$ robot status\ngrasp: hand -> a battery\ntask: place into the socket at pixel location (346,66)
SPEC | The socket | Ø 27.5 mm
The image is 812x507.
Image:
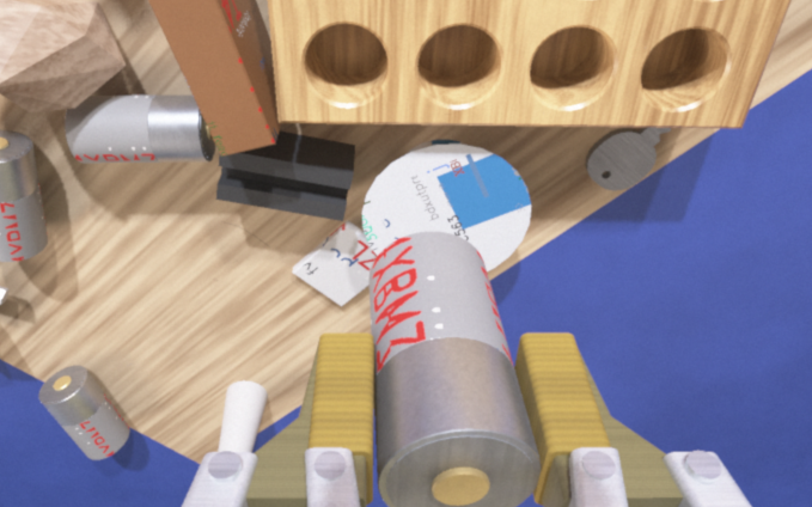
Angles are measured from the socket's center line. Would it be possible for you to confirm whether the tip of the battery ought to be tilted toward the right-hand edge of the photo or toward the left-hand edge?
It ought to be tilted toward the right-hand edge.

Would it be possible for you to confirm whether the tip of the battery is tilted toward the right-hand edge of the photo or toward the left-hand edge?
It is tilted toward the left-hand edge.

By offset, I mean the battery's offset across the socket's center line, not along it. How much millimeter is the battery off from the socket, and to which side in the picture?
22 mm to the right

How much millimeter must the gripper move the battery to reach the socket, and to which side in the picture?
22 mm to the left

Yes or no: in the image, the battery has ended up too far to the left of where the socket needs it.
No

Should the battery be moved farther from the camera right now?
No
